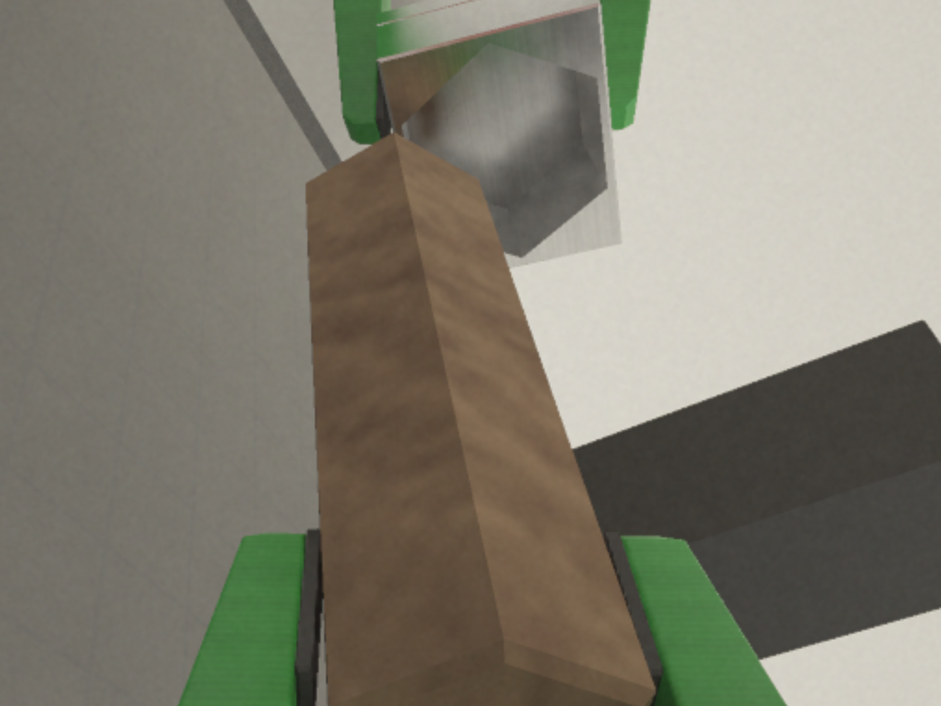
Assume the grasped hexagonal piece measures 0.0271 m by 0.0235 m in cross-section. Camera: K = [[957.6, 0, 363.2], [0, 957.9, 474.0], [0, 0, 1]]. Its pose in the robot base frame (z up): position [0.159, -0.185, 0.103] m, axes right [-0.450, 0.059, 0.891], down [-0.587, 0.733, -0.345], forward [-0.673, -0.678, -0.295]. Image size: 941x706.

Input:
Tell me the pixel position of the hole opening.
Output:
[506, 157]

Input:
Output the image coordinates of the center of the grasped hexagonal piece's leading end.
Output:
[390, 223]

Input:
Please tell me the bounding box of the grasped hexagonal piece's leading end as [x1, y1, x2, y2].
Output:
[313, 143, 468, 294]

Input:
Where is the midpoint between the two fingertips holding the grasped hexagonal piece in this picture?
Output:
[460, 560]

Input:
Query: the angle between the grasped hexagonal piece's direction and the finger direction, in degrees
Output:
7°

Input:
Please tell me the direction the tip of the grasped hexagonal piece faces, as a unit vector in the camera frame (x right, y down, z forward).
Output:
[-0.06, -0.67, 0.74]

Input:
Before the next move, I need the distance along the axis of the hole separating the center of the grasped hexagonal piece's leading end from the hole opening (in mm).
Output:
7.9 mm

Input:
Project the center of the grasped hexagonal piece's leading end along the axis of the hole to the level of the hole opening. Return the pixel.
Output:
[389, 203]

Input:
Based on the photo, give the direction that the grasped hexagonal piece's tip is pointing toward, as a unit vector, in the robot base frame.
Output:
[-0.08, -1.00, -0.04]

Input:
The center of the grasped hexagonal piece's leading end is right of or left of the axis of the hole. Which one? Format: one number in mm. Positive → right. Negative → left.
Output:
-17.7

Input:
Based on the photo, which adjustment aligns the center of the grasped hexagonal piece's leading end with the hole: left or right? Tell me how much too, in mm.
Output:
right, 17.7 mm

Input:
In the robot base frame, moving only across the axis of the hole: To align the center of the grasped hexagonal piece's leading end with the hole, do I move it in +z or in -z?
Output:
+z

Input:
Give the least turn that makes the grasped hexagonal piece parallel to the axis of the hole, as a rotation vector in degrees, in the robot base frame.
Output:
[-1, 0, -7]

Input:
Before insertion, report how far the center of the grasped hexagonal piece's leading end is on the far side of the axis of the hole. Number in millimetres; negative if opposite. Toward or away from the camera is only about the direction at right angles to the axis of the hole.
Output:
2.9

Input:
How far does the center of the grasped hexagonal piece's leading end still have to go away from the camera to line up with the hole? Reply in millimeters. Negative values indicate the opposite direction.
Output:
-2.9

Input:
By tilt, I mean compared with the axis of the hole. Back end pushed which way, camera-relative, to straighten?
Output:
Toward the camera.

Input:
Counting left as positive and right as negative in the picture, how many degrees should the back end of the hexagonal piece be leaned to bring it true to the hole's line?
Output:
3°

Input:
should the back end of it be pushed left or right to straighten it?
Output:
left

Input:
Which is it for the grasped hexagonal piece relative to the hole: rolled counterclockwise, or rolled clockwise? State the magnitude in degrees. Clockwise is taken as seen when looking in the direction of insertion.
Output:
clockwise, 14°

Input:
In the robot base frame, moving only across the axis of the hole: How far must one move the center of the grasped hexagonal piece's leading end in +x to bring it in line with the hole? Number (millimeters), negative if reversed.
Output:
-1.6
